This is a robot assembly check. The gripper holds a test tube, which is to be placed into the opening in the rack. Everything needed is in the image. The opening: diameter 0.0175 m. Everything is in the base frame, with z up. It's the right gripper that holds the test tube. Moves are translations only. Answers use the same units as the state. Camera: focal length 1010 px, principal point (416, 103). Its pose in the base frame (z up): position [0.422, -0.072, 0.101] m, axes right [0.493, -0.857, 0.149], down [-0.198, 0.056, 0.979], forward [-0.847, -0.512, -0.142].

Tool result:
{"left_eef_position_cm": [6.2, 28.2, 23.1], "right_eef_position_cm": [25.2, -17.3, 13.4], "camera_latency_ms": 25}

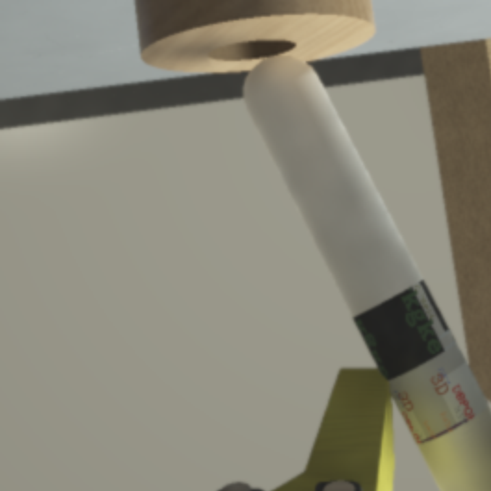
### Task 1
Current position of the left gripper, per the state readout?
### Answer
[6.2, 28.2, 23.1]
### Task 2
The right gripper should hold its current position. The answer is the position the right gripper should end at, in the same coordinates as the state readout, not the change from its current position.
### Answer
[25.2, -17.3, 13.4]
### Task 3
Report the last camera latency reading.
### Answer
25 ms
